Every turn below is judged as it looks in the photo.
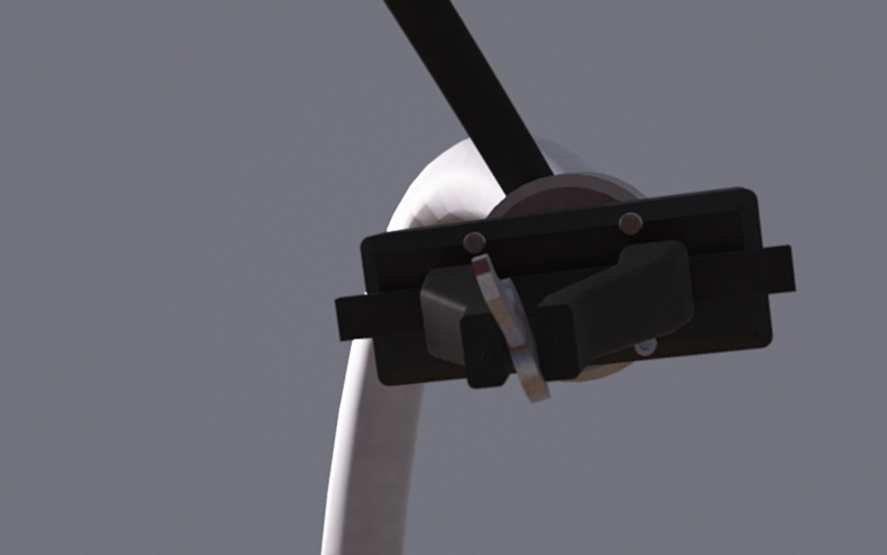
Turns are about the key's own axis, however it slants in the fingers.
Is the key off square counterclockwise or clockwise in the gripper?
counterclockwise
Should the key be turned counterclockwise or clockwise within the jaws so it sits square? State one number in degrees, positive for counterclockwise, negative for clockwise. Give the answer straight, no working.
-12
